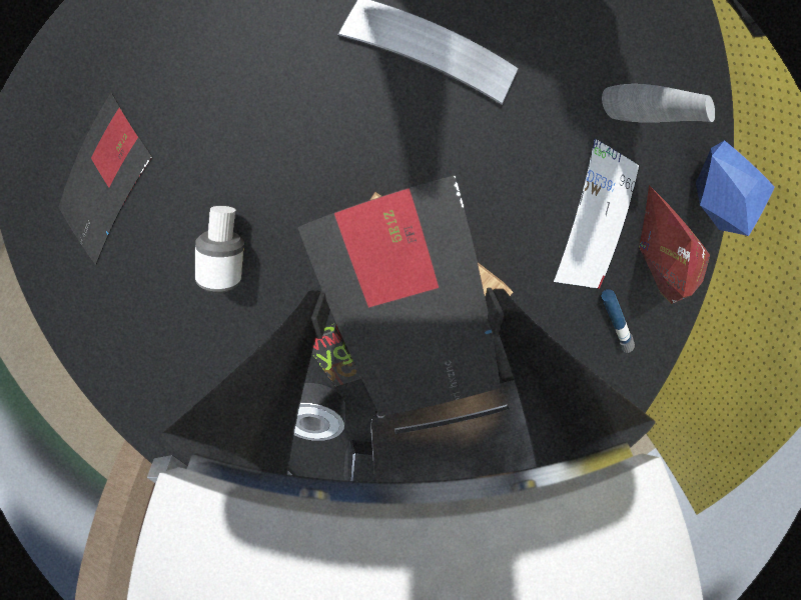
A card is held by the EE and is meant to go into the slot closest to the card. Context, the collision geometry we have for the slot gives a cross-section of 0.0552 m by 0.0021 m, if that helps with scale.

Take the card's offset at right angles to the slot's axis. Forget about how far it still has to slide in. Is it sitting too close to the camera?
Yes
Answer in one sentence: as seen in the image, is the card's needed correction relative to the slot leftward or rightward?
Its needed correction is rightward.
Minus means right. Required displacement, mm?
-6.5 mm
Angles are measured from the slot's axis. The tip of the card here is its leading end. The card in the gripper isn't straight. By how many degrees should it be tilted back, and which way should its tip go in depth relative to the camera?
8°, tip away from the camera
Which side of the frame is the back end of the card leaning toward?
Left
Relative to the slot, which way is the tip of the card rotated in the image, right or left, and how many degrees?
Right, 12 degrees
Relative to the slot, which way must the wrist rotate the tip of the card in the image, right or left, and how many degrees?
Left, 12 degrees
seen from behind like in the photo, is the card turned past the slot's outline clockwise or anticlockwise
clockwise
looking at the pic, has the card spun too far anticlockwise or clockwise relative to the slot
clockwise
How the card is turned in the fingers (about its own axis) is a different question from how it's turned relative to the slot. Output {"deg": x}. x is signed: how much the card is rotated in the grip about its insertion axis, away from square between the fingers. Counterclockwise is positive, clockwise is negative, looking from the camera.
{"deg": -2}
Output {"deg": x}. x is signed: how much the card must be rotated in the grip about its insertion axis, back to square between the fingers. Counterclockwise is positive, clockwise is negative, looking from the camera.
{"deg": 2}
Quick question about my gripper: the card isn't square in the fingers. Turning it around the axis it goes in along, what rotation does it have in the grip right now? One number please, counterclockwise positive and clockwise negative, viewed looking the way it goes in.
-2°
